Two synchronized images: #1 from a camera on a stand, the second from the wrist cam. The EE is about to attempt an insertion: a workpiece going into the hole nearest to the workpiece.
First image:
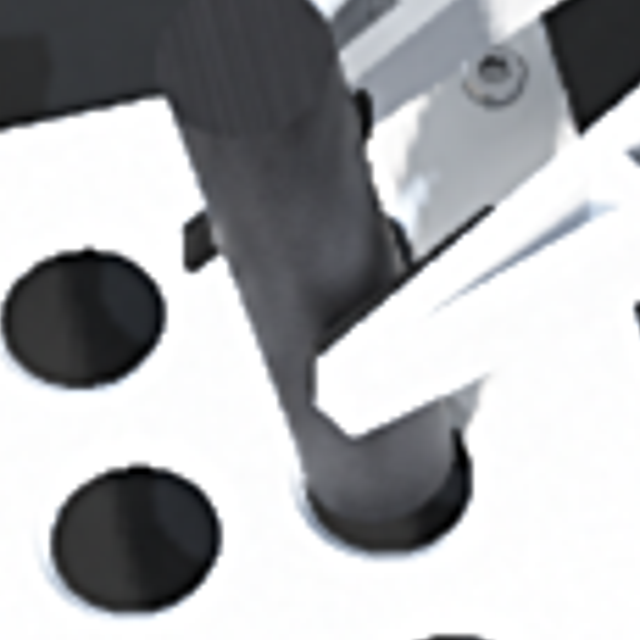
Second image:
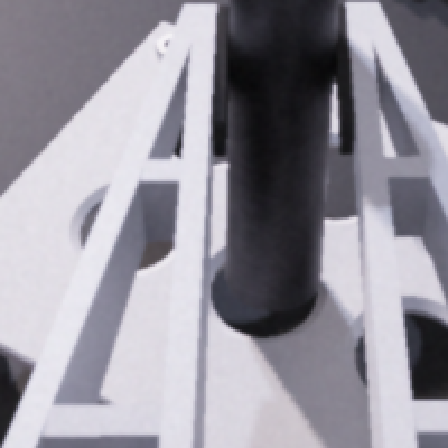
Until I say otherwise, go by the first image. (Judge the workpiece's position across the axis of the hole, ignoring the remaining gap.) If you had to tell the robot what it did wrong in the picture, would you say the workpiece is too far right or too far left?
I'd say it's too far left.
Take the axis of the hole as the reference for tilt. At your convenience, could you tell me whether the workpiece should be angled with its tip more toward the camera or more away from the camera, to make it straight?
Toward
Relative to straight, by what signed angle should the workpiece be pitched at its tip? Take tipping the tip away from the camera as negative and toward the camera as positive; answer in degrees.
+3°
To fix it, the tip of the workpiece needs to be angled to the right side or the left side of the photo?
It needs to be angled to the left side.
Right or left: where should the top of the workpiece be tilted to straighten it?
right
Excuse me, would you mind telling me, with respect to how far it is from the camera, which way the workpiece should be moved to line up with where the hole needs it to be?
Nearer the camera
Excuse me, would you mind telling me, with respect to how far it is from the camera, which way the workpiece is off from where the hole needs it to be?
Too far from the camera
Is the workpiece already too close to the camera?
No
